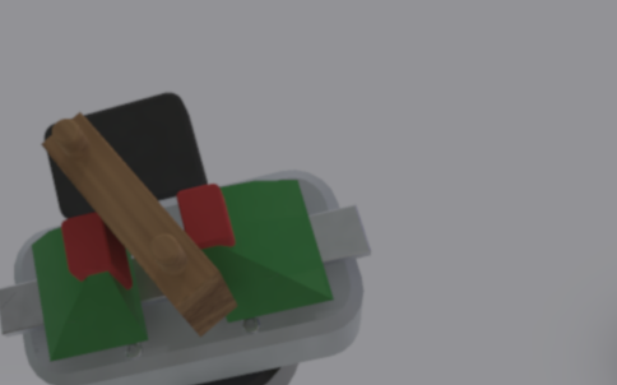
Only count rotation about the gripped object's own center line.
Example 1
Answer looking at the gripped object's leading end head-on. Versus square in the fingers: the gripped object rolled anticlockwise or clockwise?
anticlockwise

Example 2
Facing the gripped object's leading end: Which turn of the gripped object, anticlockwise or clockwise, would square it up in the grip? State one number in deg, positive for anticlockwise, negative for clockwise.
-27.2

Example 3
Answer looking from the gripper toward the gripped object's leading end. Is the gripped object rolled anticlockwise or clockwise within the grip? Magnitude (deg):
clockwise, 27.2 deg

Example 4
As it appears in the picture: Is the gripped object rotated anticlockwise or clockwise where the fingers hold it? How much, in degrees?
anticlockwise, 27.2 deg
